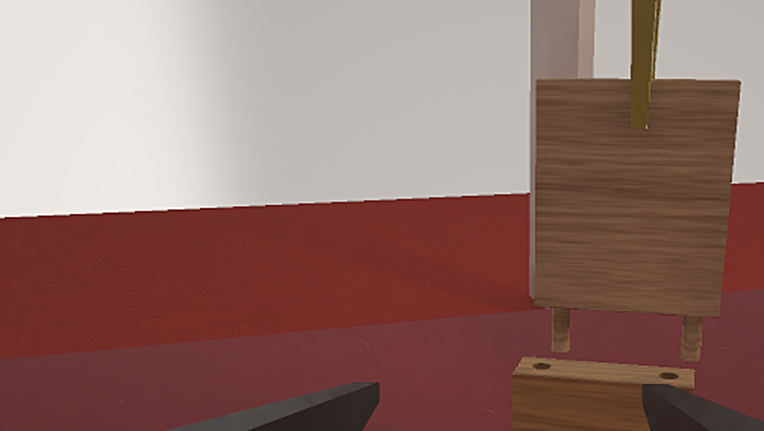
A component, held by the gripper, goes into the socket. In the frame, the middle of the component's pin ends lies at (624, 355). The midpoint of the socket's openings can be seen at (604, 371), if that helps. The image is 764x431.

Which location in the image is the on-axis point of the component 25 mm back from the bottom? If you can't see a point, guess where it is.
(628, 270)
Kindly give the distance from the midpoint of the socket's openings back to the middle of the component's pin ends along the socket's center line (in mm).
5
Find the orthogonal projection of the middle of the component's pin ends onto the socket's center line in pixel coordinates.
(604, 354)
